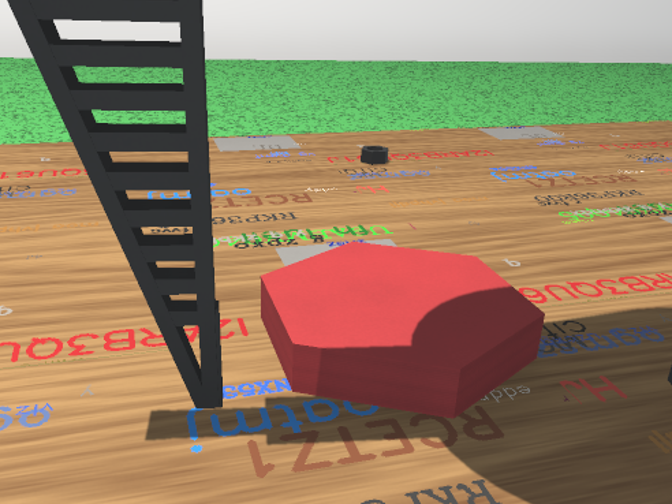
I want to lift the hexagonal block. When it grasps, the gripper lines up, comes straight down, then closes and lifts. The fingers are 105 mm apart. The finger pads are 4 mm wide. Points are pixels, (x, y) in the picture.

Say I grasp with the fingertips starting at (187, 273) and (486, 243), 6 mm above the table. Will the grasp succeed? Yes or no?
No
